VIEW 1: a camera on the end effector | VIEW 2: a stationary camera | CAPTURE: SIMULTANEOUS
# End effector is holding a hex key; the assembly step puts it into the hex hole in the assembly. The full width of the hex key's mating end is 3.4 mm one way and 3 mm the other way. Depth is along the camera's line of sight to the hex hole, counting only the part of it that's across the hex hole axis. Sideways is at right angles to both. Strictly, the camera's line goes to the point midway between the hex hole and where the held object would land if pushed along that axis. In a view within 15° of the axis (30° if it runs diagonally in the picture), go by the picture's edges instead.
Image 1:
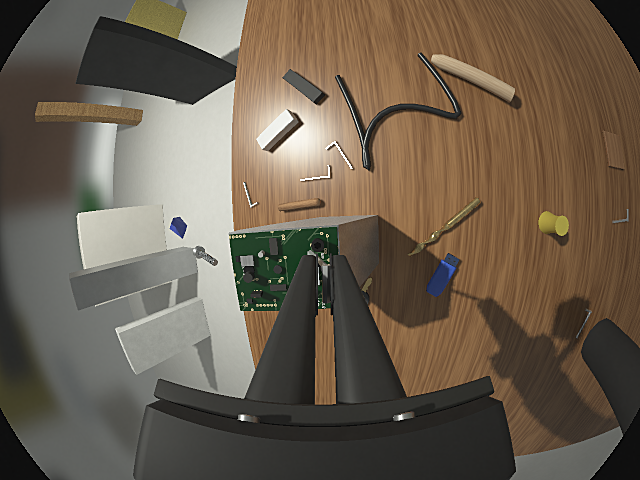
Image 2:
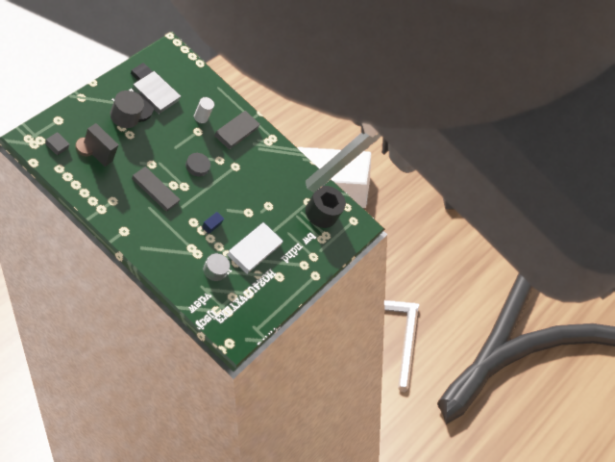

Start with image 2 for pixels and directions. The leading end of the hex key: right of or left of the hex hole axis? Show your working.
Tip at (311, 185), hex hole at (329, 200)
Gap along the axis ≈ 3.4 mm
Pushed straight in, it lands at (306, 194)
Its miss has a component of 22.9 px left
Scale that way ≈ 4.83 px/mm
Offset = 22.9 / 4.83 = 4.7 mm
=> Left
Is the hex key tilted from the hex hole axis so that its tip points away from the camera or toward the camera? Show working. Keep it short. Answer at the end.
Tip at (311, 185)
20 mm back along its center line: (363, 141)
If it were straight, that would be at (347, 127)
The difference has a component of 2.7 px toward the camera
At about 3.83 px/mm, that's 2.7 / 3.83 = 0.7 mm
Its rear end leans asin(0.7 / 20) = 2° that way, so its tip points away from the camera
=> Away
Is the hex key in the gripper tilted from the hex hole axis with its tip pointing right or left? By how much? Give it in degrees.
11° left
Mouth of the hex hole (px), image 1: (317, 245)
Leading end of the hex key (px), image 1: (310, 252)
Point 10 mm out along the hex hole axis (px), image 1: (317, 248)
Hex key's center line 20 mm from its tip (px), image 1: (317, 260)
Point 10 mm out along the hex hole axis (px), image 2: (347, 173)
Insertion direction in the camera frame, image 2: [-0.34, 0.52, 0.79]
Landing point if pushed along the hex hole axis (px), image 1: (310, 251)
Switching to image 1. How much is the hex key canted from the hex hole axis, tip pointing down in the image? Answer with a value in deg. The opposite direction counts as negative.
1
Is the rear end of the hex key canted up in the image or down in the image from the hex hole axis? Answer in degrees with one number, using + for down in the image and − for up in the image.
-1
